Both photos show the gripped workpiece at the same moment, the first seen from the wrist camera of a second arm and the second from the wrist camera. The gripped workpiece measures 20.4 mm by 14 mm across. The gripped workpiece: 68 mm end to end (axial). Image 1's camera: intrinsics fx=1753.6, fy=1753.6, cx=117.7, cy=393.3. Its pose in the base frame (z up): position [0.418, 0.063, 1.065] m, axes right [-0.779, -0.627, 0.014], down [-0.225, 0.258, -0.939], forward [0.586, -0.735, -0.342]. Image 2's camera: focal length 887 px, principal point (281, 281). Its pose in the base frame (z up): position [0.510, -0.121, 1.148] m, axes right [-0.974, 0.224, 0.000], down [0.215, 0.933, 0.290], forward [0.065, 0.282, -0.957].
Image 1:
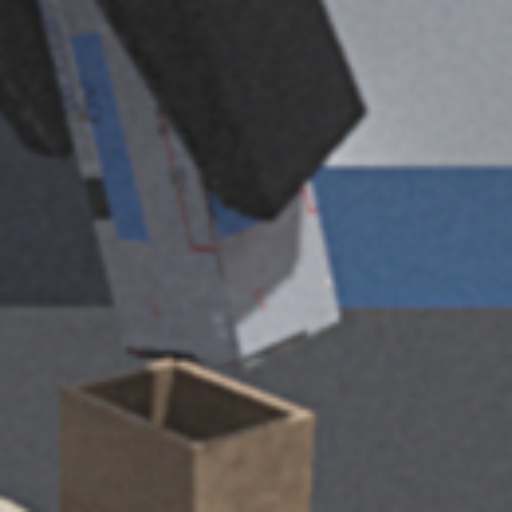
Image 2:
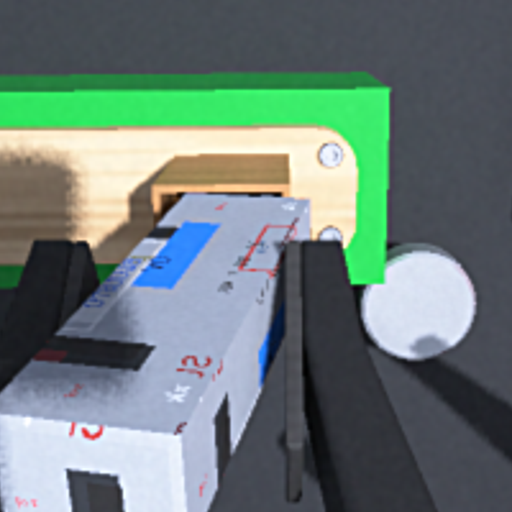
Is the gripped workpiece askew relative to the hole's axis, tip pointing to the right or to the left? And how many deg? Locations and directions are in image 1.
15° right
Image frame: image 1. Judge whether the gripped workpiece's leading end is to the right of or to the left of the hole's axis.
Right
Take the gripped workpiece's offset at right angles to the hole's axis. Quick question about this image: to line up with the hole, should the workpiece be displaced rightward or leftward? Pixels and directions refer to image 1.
It should be displaced leftward.
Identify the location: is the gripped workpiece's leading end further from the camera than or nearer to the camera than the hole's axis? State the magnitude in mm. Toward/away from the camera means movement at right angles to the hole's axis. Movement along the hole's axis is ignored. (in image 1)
3 mm nearer
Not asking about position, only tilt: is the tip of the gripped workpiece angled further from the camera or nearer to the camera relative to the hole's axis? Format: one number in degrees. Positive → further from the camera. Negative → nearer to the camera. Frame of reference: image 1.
-4
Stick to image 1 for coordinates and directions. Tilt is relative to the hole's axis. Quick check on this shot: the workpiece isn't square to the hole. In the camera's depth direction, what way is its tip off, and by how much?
Toward the camera, 4°
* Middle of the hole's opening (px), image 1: (184, 400)
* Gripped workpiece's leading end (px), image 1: (232, 344)
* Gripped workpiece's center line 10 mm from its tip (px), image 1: (212, 257)
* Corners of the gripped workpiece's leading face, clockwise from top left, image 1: (140, 358), (219, 323), (328, 330), (247, 368)
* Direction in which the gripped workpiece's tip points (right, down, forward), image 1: [0.24, 0.94, 0.26]
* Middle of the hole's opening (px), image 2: (222, 234)
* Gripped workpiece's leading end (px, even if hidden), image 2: (251, 232)
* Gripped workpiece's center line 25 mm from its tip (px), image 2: (207, 298)
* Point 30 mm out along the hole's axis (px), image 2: (209, 284)
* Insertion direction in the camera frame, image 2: [0.00, -0.29, 0.96]
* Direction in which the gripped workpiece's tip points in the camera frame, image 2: [0.22, -0.42, 0.88]
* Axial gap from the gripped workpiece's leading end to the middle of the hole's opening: 8 mm
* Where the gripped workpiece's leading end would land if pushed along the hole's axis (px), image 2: (252, 222)
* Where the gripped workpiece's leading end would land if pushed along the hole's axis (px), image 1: (229, 410)
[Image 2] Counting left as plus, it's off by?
-5 mm
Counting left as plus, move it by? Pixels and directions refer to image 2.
5 mm
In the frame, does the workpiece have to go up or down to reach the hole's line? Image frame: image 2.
It has to go down in the frame.
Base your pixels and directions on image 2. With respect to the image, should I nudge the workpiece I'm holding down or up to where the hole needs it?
down
